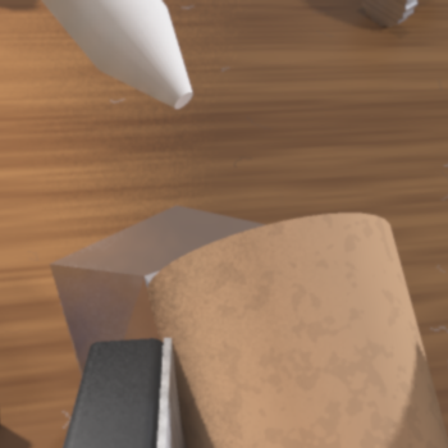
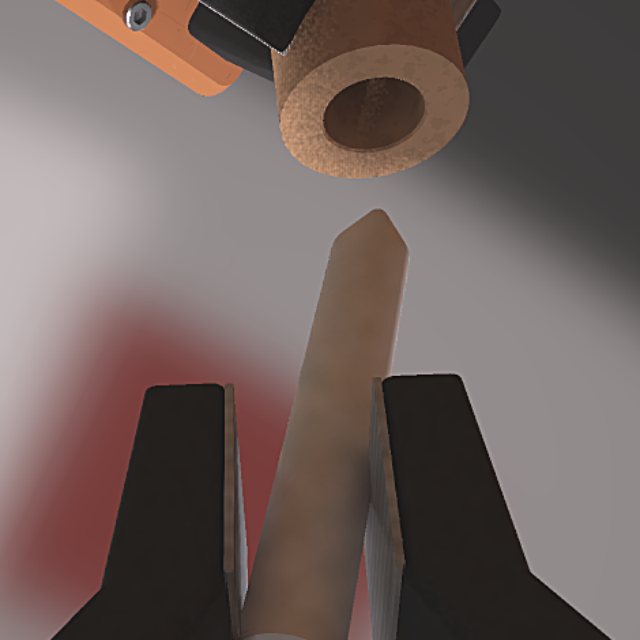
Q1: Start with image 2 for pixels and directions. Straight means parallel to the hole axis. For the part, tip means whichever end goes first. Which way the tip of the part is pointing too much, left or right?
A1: It points too much to the right.

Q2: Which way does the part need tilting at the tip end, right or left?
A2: Left

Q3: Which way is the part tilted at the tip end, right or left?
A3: Right

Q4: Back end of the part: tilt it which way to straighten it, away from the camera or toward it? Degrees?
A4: Away from the camera, 22°

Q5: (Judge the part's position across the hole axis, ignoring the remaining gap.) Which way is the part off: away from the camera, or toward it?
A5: toward

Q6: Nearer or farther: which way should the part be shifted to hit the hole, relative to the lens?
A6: Farther

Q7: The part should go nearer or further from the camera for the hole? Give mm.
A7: Further, 3 mm.

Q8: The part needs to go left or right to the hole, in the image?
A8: Right

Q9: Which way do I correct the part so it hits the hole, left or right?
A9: right
